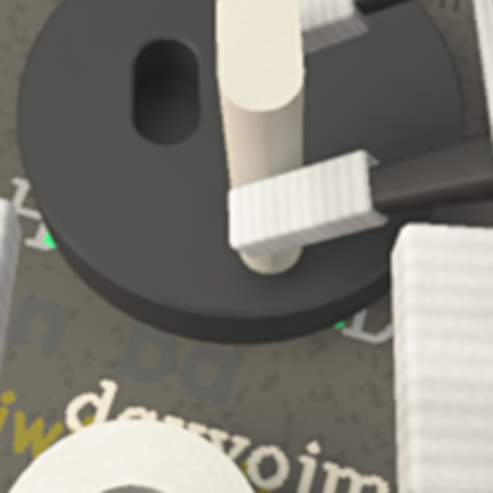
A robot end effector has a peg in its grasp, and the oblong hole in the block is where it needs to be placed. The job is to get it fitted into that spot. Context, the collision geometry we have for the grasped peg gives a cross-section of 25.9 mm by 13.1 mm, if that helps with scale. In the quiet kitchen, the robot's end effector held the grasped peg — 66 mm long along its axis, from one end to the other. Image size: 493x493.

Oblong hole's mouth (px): (166, 88)
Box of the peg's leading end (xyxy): [236, 162, 301, 272]
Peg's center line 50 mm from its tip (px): (262, 93)
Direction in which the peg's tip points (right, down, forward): [0.02, 0.43, 0.90]
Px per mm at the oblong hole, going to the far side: 3.8
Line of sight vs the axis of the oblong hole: 31°
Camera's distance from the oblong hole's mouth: 25.7 cm
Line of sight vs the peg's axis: 25°
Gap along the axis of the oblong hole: 6.5 mm
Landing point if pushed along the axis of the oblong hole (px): (267, 228)
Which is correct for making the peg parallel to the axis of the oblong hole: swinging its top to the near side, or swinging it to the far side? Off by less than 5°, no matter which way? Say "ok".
ok
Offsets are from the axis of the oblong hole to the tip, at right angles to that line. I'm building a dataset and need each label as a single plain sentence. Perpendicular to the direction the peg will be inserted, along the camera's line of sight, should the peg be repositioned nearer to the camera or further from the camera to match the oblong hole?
It should be repositioned further from the camera.
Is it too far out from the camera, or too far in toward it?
Too far in toward the camera, 35.2 mm.
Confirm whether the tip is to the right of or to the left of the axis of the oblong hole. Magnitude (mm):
Right, 21.8 mm
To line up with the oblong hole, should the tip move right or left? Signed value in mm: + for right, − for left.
-21.8
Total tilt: 3°
